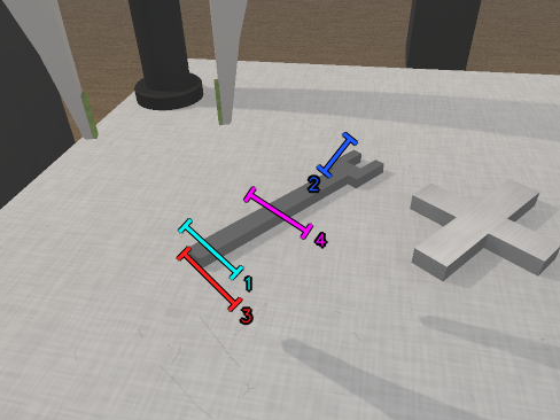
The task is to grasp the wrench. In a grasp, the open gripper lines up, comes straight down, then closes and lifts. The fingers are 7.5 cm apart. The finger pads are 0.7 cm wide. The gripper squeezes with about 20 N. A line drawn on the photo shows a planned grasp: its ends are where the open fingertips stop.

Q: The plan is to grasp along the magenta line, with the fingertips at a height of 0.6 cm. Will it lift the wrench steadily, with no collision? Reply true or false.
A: true
